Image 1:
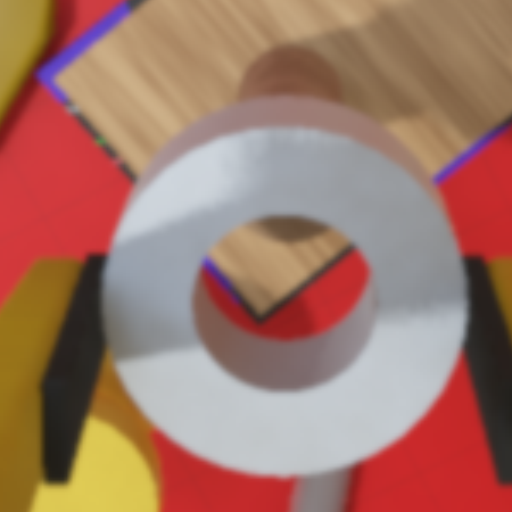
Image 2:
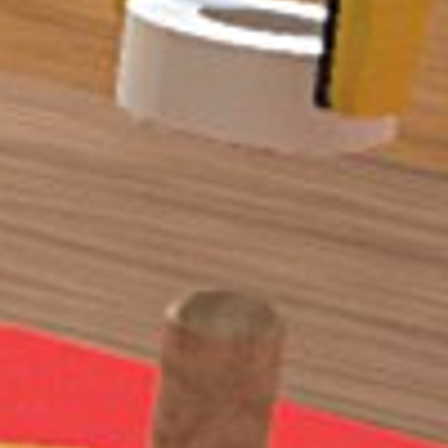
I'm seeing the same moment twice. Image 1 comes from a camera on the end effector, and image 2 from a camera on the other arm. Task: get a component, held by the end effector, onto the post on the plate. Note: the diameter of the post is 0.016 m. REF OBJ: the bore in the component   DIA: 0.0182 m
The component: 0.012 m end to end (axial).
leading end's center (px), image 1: [285, 259]
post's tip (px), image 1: [288, 186]
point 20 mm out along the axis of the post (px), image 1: [287, 243]
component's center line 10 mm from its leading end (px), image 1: [284, 295]
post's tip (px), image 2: [228, 304]
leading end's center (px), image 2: [254, 116]
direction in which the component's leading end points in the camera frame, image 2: [-0.14, 0.95, 0.26]
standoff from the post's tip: 25.2 mm
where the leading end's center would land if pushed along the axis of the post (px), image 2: [228, 304]
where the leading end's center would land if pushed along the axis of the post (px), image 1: [287, 185]
